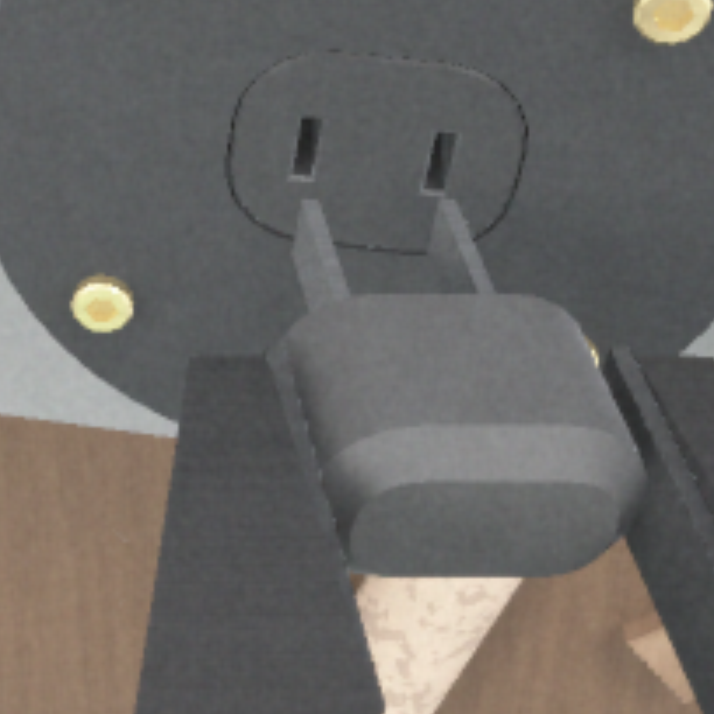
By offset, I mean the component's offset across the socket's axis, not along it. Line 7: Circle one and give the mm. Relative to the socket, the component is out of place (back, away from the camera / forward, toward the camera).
Back, away from the camera, 1 mm
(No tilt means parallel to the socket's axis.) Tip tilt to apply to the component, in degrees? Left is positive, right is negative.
-12°
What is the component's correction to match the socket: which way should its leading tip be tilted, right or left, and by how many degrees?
Right, 12 degrees
